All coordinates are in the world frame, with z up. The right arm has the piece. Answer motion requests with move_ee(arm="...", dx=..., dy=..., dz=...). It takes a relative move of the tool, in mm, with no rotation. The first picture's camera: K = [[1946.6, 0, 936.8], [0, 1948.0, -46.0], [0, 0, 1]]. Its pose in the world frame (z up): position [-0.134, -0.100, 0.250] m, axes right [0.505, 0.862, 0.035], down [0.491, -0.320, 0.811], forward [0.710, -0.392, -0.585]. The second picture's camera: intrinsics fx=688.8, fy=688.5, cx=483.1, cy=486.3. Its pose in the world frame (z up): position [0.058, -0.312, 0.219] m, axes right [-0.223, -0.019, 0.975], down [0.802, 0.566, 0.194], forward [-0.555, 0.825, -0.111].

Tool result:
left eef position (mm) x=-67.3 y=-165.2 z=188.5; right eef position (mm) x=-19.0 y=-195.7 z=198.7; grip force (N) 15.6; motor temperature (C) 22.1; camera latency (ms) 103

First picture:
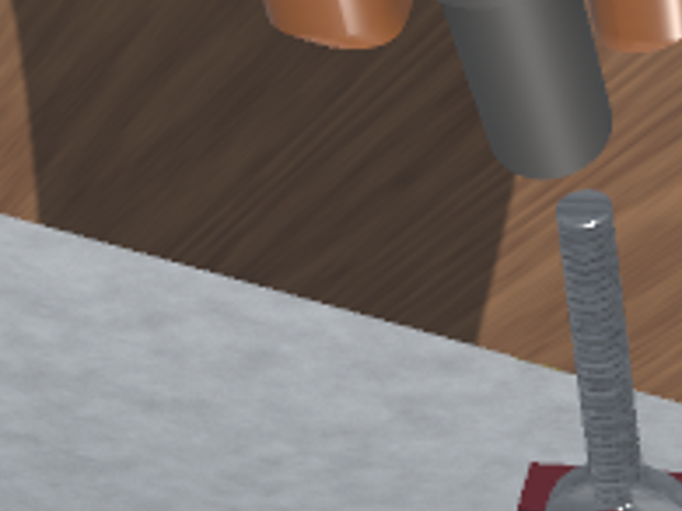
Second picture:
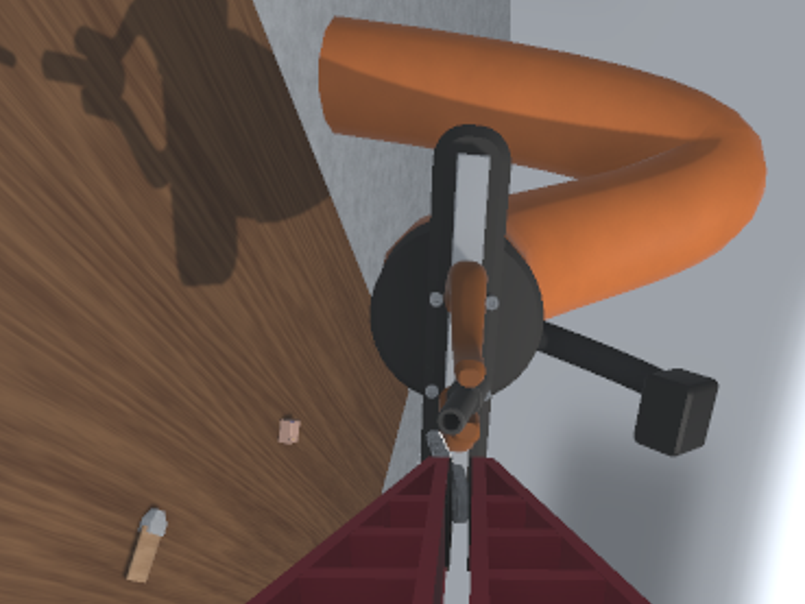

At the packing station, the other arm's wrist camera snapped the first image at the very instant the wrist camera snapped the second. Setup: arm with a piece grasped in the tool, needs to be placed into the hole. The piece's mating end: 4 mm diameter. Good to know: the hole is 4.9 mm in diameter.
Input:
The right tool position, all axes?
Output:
x=-19.0 y=-195.7 z=198.7
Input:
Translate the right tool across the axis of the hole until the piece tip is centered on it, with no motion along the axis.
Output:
move_ee(arm="right", dx=0.0, dy=0.0, dz=1.8)
